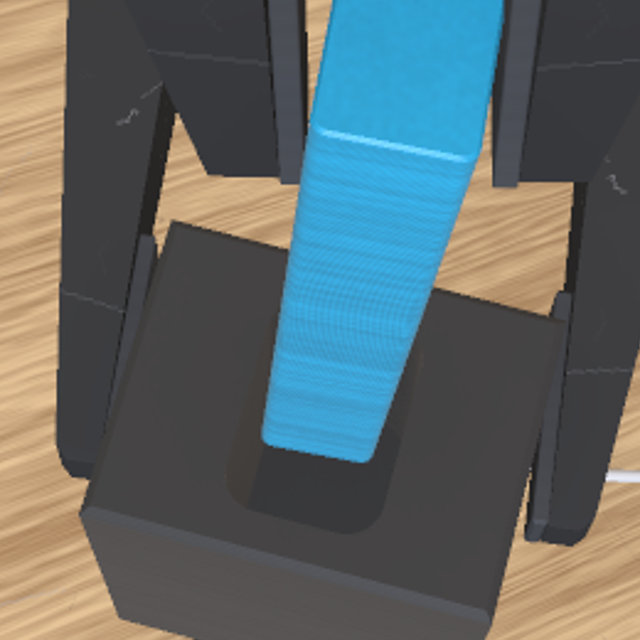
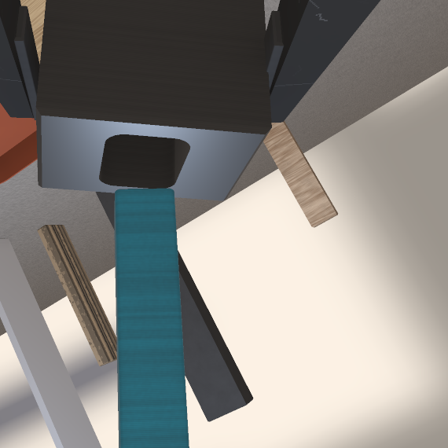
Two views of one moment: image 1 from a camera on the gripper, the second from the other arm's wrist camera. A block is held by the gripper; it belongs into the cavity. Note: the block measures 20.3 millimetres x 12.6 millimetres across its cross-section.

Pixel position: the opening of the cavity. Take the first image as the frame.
x=324, y=414
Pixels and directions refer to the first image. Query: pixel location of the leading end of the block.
x=331, y=368
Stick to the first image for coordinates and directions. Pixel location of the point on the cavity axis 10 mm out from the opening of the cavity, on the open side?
x=326, y=388
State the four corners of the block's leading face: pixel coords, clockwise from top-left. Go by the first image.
x=292, y=274, x=401, y=295, x=371, y=465, x=259, y=444
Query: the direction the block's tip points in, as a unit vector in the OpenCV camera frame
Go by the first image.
[-0.08, 0.28, 0.96]
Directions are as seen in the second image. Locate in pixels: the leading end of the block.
x=142, y=206
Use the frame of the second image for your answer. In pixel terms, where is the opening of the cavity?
x=142, y=163
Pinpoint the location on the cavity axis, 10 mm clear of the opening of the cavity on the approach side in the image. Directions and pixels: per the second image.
x=141, y=203
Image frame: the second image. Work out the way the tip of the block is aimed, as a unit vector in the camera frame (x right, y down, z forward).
[-0.03, -0.93, 0.37]
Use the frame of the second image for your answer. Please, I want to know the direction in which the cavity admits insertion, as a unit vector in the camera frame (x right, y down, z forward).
[0.02, -0.92, 0.38]
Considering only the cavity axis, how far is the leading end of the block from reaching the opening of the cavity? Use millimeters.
11.5 mm
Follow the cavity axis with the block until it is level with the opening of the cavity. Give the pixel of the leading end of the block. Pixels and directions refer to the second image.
x=143, y=160
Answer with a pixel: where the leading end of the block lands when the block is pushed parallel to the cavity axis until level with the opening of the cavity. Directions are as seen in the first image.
x=329, y=399
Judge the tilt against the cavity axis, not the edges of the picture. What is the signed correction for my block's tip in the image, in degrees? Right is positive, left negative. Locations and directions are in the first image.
3°
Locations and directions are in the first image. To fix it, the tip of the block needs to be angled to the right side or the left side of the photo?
It needs to be angled to the right side.
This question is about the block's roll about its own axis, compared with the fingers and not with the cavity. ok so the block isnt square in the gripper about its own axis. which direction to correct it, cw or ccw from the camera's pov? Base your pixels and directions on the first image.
ccw
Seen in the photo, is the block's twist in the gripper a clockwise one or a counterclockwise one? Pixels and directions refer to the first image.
It's a clockwise twist.
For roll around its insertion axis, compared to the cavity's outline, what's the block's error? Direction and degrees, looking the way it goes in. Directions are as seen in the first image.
Counterclockwise 5°
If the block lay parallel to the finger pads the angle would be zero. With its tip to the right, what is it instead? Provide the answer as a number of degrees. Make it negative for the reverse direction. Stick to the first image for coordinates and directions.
-5
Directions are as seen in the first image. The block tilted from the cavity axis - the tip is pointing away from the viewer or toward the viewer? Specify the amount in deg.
away, 1°
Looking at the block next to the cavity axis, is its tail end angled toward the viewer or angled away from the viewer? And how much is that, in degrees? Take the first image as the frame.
toward, 1°
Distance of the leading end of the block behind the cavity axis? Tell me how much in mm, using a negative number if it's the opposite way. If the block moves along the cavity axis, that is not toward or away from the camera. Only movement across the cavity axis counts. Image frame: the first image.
+1.9
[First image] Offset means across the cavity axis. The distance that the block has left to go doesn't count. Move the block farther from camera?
No
